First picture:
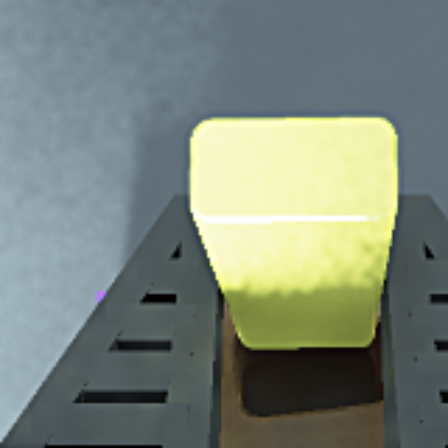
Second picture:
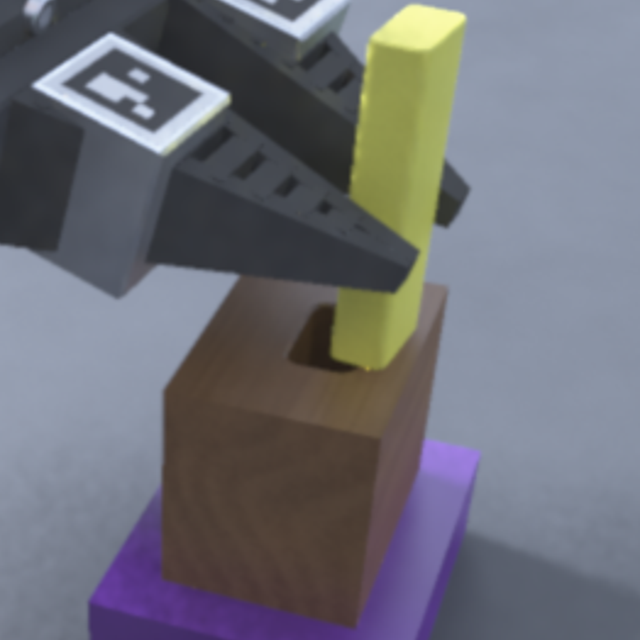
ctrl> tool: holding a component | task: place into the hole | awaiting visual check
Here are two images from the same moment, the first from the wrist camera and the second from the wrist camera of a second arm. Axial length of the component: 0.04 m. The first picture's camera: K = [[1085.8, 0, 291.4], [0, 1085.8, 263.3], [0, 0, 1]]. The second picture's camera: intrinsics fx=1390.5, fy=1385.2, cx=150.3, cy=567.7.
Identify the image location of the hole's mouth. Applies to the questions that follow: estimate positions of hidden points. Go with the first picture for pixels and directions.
(313, 364)
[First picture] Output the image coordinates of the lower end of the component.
(306, 312)
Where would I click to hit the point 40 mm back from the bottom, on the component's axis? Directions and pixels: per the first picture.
(293, 169)
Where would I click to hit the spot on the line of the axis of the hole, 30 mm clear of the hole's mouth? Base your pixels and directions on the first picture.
(321, 289)
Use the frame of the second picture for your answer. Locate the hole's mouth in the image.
(333, 336)
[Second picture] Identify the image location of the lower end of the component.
(373, 341)
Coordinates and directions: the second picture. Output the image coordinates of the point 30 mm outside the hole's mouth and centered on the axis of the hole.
(355, 116)
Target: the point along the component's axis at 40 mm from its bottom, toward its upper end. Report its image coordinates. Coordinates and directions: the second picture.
(418, 30)
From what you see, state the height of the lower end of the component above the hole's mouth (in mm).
0.4 mm
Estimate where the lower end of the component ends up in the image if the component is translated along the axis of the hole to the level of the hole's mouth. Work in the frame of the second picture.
(373, 344)
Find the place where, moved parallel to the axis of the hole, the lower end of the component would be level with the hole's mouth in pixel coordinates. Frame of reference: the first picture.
(306, 313)
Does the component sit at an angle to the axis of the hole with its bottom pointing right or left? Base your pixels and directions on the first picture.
right
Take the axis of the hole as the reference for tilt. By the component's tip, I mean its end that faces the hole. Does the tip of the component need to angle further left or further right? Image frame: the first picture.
Further left
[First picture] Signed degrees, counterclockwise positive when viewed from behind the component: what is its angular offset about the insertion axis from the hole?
-7
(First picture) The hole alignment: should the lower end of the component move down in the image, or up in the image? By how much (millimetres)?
down, 5.3 mm
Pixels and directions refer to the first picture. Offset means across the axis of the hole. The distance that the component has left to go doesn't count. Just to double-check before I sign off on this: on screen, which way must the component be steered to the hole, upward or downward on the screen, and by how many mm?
Downward, 5.3 mm
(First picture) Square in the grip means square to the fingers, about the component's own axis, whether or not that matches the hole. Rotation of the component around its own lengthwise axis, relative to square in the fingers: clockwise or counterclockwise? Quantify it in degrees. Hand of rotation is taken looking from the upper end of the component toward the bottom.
0 degrees
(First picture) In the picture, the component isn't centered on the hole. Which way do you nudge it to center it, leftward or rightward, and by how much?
Rightward, 0.7 mm
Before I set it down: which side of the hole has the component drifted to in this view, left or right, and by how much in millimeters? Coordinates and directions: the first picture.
Left, 0.7 millimeters
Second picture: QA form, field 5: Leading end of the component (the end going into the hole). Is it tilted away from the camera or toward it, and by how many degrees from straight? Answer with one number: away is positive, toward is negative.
-2°
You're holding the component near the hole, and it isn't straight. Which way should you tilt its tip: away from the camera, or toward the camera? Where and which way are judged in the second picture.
away
